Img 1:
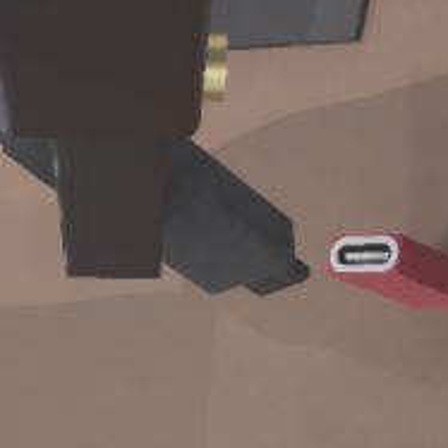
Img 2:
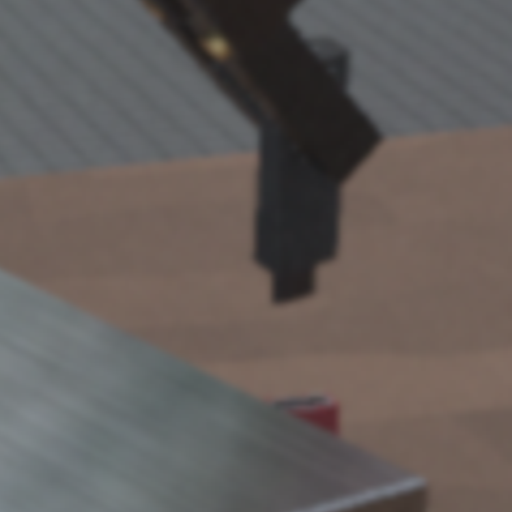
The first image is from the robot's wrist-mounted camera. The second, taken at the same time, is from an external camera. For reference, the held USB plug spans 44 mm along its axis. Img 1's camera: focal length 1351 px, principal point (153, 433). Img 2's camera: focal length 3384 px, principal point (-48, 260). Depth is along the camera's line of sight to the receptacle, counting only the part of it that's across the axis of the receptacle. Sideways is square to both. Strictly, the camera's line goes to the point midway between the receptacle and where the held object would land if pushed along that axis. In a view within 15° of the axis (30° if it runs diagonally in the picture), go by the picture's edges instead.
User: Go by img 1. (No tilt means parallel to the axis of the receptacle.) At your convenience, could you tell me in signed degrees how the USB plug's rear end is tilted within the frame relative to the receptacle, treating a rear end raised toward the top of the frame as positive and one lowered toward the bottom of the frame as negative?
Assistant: +10°
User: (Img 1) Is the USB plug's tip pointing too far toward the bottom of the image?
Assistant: Yes
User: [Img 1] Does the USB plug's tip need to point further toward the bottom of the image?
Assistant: No
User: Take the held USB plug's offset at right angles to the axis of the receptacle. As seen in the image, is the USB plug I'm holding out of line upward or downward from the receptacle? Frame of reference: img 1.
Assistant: downward
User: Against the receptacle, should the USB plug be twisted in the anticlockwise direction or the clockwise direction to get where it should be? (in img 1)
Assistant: clockwise
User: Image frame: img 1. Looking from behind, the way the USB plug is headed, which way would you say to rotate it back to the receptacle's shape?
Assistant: Clockwise.
